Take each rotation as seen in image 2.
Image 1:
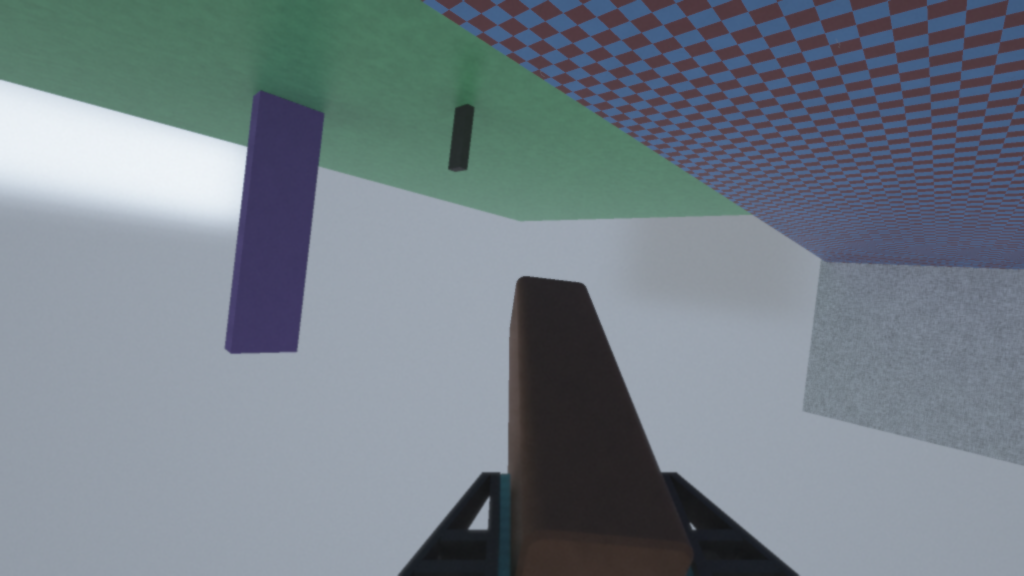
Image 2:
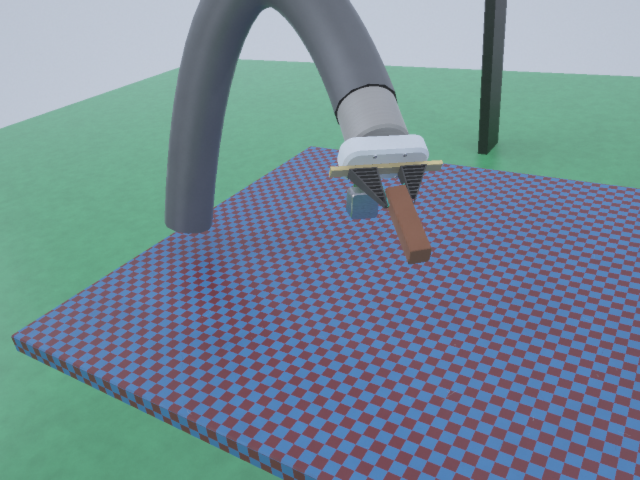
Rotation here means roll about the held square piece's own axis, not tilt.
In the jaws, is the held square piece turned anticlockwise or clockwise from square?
anticlockwise
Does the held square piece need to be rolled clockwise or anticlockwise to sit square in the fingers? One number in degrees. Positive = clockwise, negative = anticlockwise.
7
